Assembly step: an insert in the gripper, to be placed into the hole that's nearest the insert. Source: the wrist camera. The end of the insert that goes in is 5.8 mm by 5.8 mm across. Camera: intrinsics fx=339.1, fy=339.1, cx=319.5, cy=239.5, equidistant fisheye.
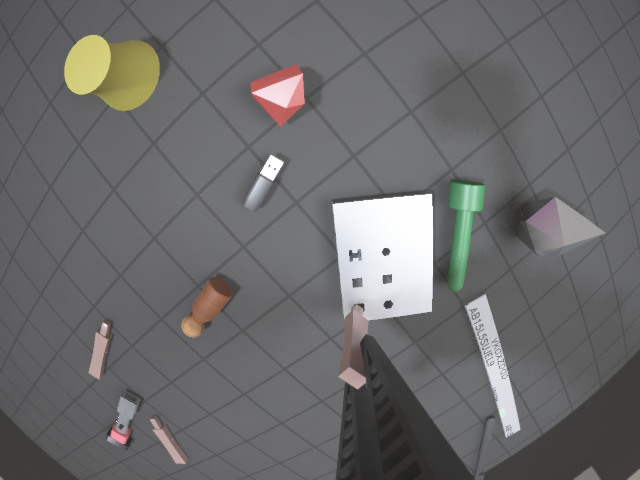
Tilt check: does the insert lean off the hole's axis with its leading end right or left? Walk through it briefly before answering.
Leading end at (357, 308)
50 mm back along its center line: (354, 359)
If it were straight, that would be at (368, 358)
The difference has a component of 13.9 px left
At about 2.11 px/mm, that's 13.9 / 2.11 = 6.6 mm
Its back end leans asin(6.6 / 50) = 8° that way, so its leading end points right
Answer: right
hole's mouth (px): (359, 308)
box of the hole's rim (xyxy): [353, 303, 364, 313]
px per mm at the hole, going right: 1.7
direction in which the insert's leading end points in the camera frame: [0.12, -0.30, 0.94]
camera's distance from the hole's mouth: 20.7 cm
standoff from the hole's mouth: 0.5 mm
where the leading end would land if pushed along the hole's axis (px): (357, 308)
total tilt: 8°
